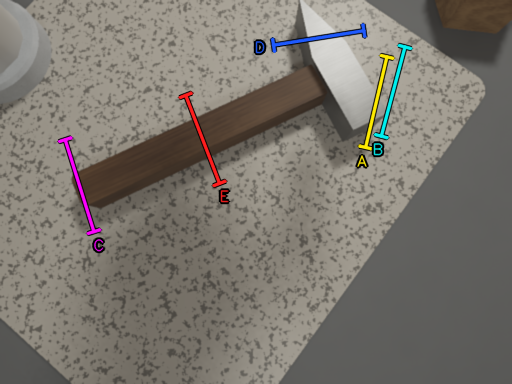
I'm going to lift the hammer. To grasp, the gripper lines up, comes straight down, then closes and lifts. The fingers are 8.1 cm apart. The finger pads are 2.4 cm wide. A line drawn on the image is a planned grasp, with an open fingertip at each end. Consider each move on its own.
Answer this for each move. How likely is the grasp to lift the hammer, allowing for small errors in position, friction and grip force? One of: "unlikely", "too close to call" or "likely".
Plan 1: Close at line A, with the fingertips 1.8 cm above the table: unlikely
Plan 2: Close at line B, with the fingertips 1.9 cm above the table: unlikely
